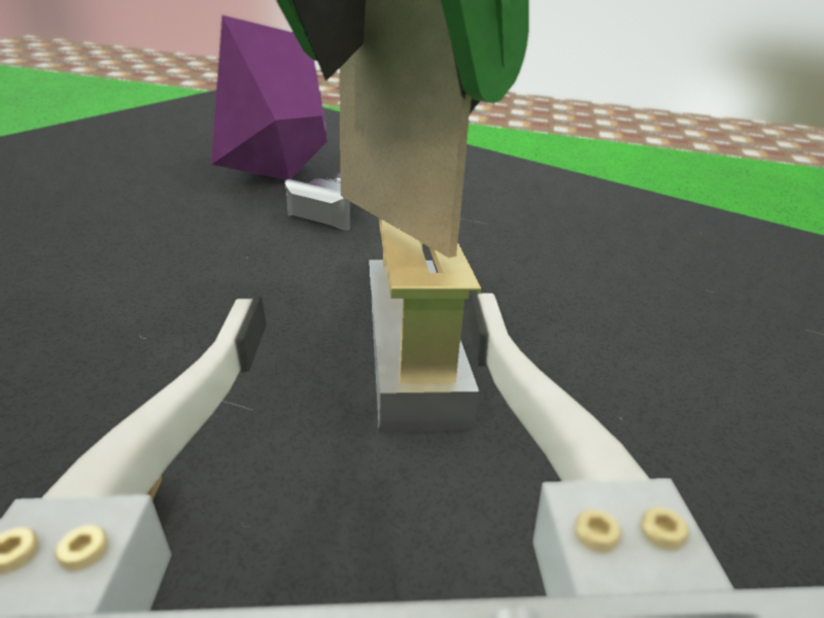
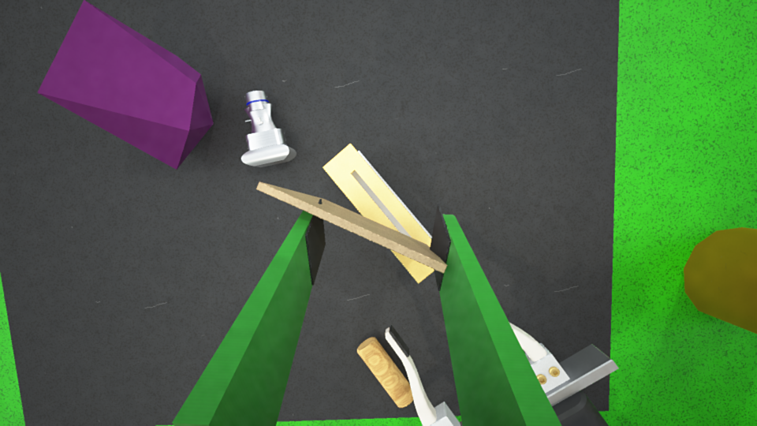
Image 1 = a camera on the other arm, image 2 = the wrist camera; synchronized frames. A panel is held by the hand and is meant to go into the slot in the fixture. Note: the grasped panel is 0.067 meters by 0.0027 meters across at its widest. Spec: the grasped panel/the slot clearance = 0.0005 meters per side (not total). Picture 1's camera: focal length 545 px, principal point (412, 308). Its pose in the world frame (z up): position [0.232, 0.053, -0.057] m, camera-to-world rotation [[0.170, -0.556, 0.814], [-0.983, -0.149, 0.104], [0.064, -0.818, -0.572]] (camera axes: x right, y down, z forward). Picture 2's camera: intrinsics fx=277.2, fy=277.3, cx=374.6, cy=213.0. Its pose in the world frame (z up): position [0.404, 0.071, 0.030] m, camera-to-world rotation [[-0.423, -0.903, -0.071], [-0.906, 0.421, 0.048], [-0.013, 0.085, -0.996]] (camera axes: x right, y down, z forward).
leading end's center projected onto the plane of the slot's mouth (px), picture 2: (374, 223)
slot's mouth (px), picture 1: (421, 231)
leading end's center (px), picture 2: (373, 223)
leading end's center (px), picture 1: (390, 222)
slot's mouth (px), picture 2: (388, 214)
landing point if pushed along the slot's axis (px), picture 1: (390, 229)
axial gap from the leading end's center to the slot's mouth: 2.3 mm
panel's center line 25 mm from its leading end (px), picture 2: (368, 223)
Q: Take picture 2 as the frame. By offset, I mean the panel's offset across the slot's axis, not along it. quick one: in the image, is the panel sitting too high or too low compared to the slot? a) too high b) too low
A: b
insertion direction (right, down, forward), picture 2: [0.11, 0.02, 0.99]
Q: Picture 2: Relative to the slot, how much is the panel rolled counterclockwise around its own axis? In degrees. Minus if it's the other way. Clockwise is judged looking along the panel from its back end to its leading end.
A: 26
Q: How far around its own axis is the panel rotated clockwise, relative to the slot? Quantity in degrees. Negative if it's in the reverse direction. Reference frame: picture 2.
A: -26
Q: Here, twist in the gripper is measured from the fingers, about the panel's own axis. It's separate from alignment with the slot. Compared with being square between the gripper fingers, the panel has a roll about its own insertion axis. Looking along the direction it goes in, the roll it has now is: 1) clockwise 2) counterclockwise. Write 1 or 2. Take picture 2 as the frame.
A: 1
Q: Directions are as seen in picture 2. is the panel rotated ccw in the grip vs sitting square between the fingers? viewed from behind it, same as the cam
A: no
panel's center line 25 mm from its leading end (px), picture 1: (393, 141)
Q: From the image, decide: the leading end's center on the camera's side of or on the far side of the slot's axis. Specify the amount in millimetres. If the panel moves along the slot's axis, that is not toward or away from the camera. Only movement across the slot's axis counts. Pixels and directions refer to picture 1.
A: 0.1 mm to the far side
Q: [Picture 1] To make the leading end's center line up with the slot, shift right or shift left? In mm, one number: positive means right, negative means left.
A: 10.1
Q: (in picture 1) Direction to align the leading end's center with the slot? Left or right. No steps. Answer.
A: right
